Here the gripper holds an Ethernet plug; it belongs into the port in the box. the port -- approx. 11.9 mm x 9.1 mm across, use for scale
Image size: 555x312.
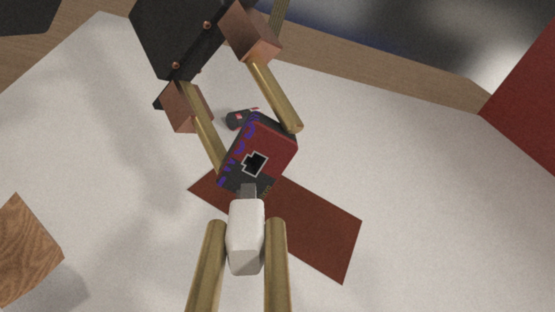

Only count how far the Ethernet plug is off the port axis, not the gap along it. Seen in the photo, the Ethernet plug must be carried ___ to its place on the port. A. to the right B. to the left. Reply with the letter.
A
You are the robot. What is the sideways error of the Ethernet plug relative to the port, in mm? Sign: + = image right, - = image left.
-1.8 mm
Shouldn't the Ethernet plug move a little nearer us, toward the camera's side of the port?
Yes
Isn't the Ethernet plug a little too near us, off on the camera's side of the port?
No
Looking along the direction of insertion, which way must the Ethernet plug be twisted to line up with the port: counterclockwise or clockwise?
clockwise
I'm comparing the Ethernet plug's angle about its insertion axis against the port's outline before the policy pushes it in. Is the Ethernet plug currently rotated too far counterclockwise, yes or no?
Yes.
